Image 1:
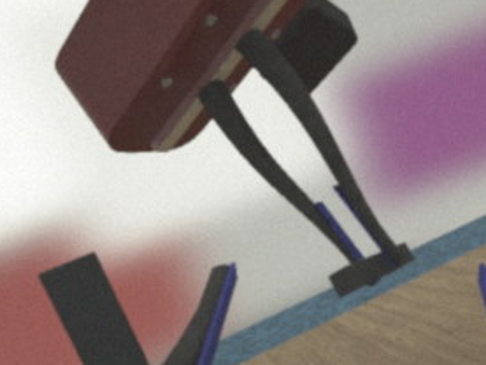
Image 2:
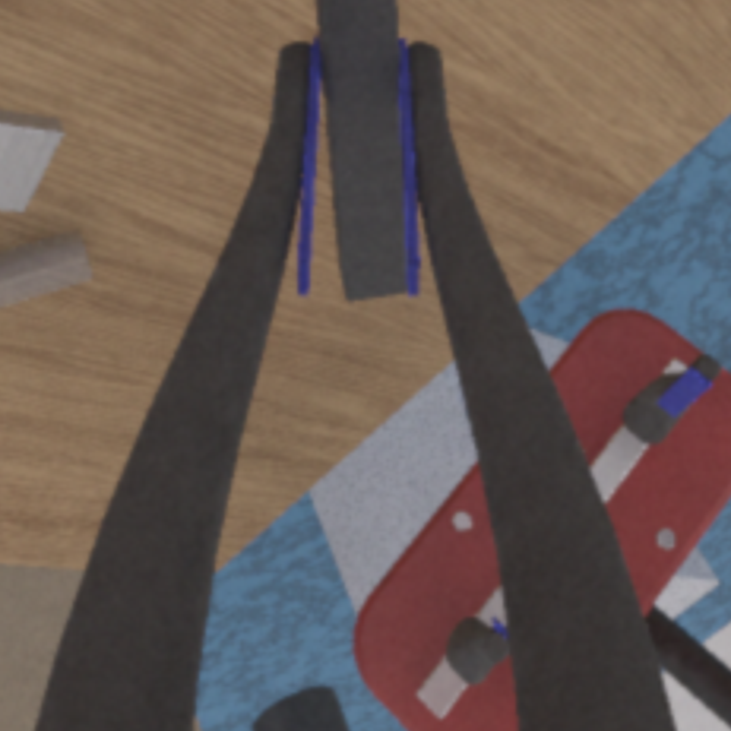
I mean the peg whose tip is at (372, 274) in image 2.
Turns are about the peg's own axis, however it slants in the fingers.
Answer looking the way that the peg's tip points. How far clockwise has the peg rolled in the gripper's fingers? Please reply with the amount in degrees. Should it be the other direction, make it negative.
-9
